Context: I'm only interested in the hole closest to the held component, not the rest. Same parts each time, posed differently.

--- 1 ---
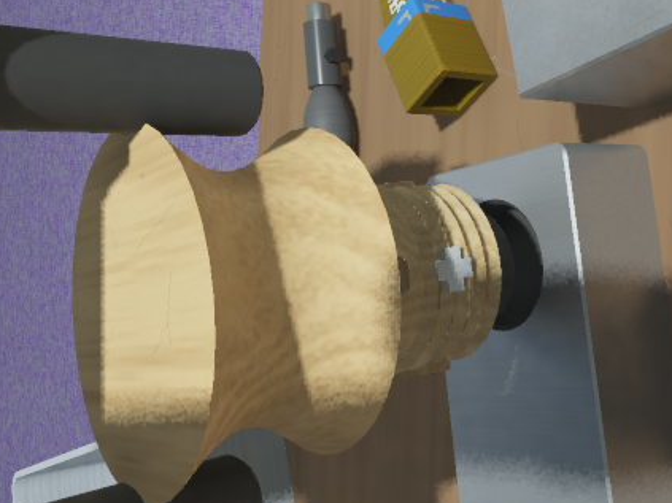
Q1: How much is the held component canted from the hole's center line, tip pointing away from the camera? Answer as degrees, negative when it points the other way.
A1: 0
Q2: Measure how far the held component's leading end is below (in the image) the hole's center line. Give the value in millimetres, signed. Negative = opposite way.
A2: 0.0

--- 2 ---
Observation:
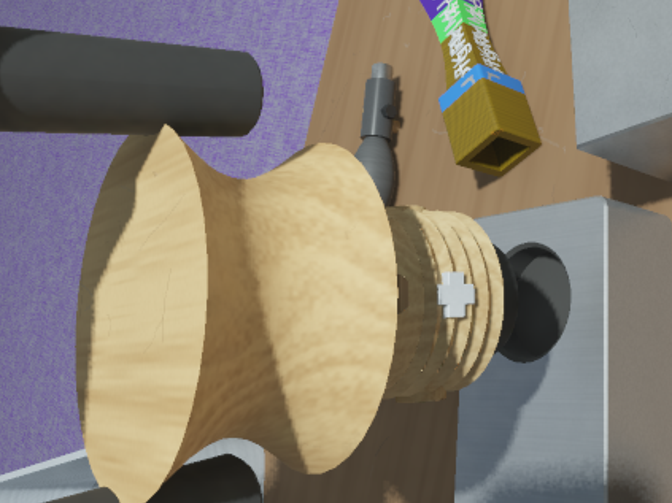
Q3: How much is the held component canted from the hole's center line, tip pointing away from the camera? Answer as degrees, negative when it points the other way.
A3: -3
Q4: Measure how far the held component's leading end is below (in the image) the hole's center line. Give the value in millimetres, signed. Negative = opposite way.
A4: 0.7

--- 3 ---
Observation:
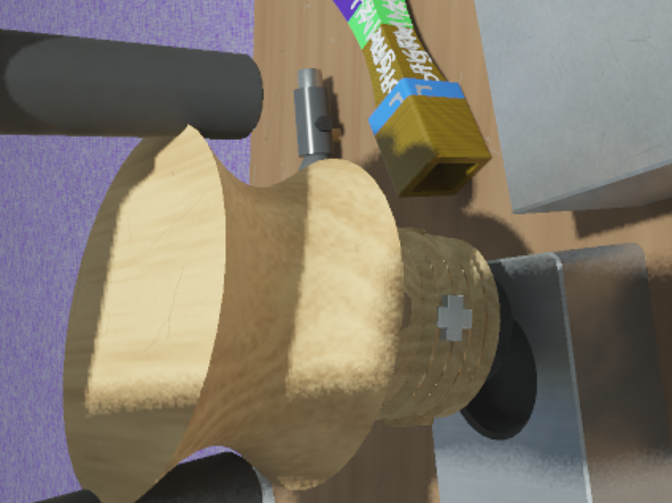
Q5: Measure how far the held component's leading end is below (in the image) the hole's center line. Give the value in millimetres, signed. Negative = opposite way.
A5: -9.1

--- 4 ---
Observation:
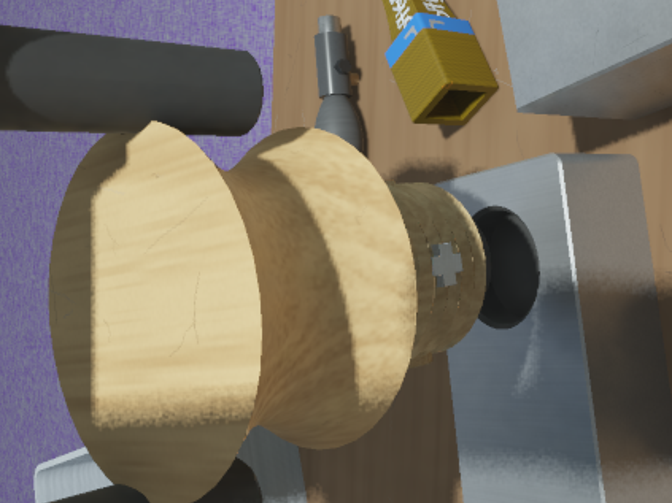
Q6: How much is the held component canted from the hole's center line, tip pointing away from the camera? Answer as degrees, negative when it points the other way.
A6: 10
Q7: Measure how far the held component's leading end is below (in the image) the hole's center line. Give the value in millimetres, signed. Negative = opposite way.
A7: -2.1

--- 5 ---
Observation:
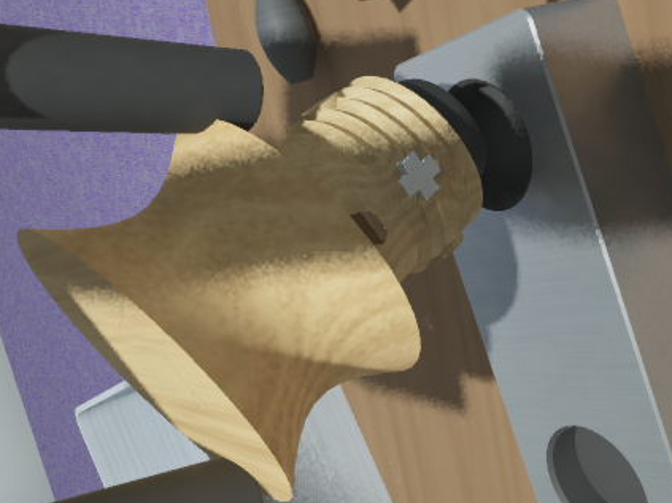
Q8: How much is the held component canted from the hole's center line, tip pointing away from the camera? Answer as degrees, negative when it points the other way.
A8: -4
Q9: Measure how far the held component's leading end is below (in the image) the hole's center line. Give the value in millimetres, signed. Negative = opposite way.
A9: -5.8

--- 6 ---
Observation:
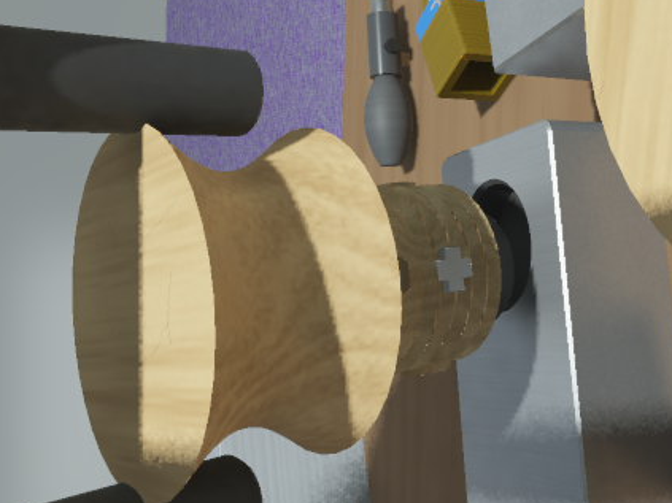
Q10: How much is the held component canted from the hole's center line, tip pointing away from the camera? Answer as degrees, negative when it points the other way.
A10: 11
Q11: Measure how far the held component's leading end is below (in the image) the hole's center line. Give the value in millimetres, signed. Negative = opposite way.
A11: 4.2

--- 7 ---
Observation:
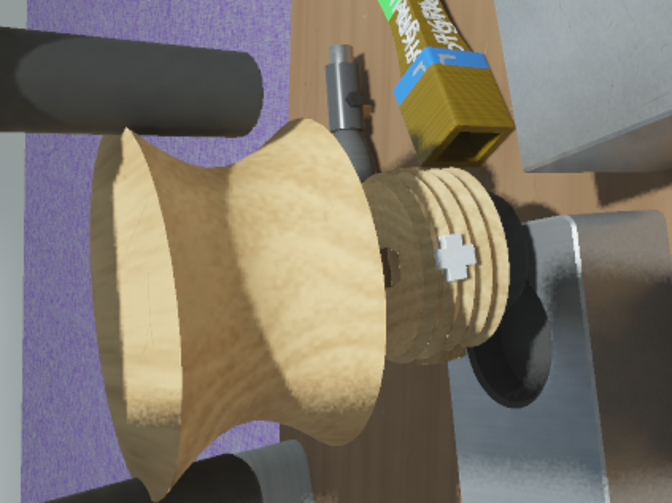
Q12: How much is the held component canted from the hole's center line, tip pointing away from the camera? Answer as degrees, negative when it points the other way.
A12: -4
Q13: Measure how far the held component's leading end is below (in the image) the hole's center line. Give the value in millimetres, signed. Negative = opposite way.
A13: -17.3

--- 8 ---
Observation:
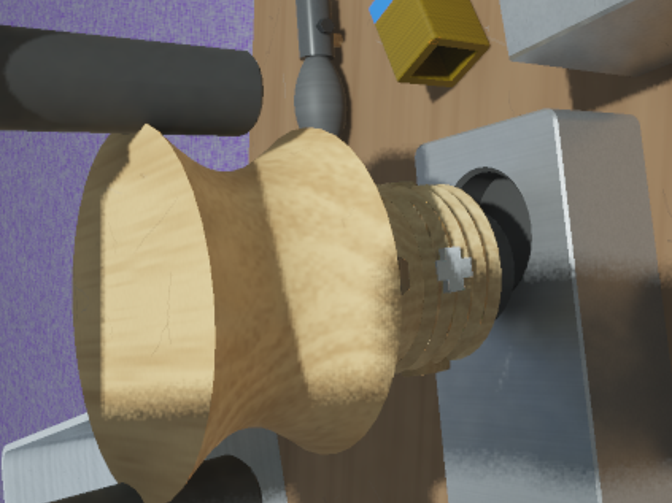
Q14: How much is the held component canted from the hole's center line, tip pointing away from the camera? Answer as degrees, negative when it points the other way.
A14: 0
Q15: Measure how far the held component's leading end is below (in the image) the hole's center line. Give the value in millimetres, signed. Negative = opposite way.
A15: 6.7
